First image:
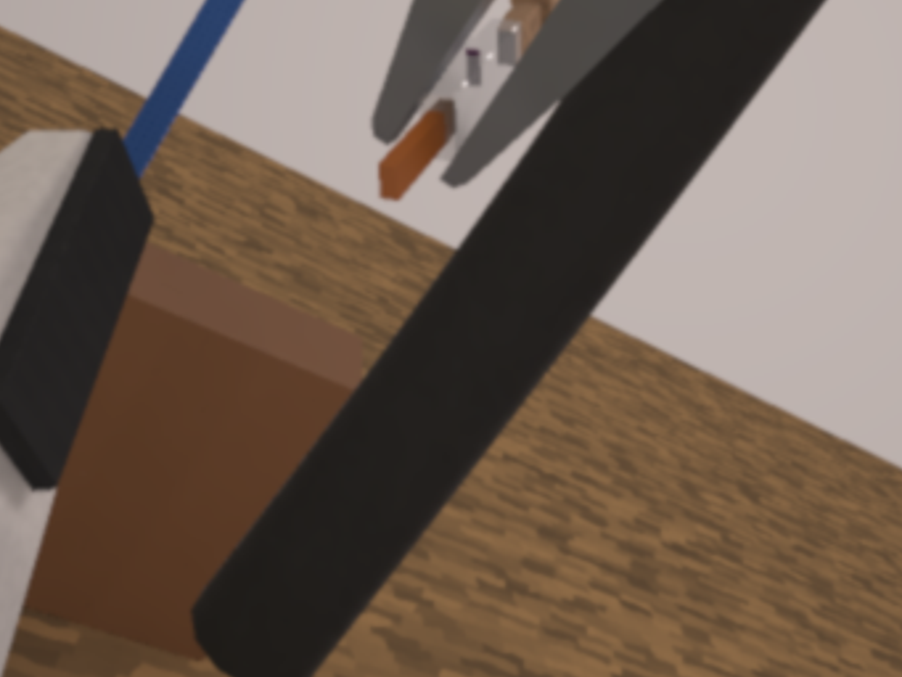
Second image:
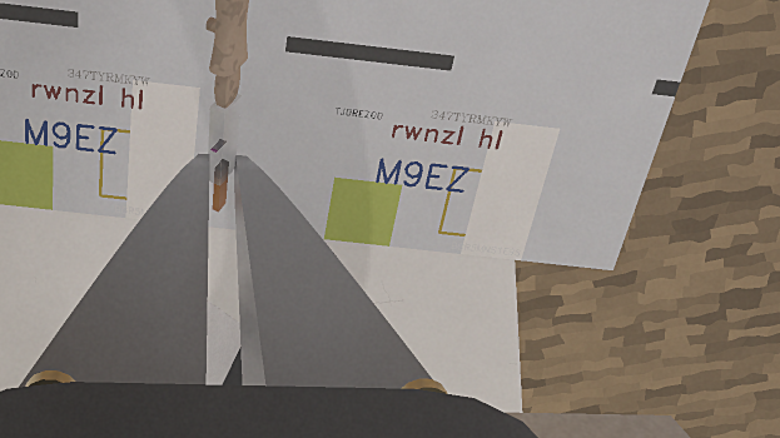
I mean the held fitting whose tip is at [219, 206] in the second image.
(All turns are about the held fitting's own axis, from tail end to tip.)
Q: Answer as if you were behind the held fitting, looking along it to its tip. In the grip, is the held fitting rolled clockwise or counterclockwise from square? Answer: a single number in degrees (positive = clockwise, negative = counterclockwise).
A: 30
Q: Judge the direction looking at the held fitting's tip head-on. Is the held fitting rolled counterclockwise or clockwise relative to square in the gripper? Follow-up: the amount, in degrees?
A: 30 deg counterclockwise
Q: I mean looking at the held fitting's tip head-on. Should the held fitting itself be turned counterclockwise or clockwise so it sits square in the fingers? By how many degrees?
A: 30 deg clockwise
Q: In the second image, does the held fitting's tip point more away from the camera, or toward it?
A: away
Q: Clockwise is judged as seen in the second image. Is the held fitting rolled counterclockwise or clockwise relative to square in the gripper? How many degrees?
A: 30 deg clockwise
